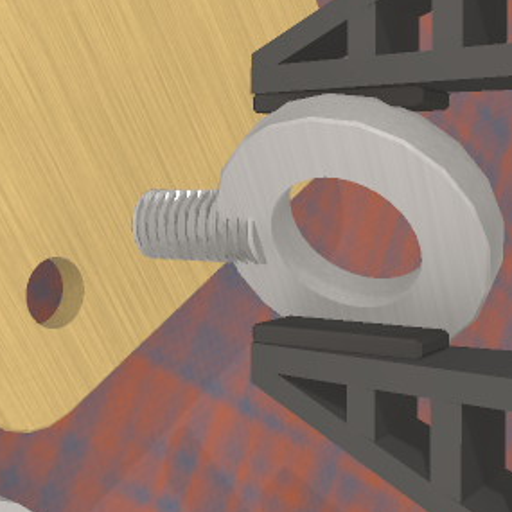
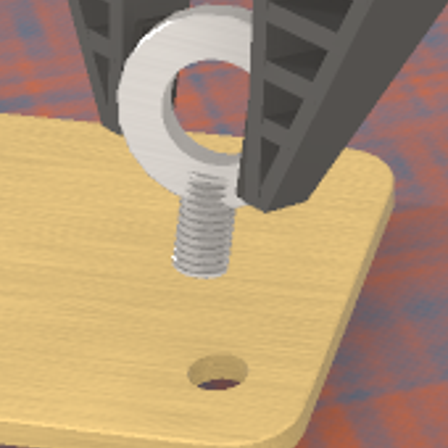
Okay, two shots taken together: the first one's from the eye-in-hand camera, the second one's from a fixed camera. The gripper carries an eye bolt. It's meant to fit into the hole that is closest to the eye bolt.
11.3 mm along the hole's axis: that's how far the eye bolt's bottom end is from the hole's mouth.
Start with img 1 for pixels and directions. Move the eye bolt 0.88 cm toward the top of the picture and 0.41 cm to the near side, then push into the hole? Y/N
No. That move goes the wrong way. Swing the eye bolt's back end 13.1° to the near side, pivoting on its leading end. Shift the eye bolt 0.88 cm toward the bottom of the picture and 0.41 cm to the near side. Then guide it straight in.
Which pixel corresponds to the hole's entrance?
(55, 292)
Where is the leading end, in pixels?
(151, 223)
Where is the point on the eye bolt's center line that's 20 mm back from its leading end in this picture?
(313, 229)
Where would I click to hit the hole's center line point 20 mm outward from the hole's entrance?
(170, 308)
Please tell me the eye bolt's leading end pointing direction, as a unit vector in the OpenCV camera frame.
[-0.80, -0.01, 0.59]
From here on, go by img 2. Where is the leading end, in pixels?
(200, 267)
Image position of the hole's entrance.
(218, 372)
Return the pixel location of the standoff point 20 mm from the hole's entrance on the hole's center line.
(210, 252)
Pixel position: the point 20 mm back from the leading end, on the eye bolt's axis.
(217, 135)
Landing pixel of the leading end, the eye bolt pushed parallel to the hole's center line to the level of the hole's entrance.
(204, 332)
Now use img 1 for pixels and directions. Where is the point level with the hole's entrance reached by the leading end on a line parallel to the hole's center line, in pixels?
(89, 221)
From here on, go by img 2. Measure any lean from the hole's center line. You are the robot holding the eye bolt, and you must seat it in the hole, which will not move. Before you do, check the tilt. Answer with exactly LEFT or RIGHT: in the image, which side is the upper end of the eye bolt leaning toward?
RIGHT
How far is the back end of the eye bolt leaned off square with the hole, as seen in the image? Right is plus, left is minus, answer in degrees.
10.3°
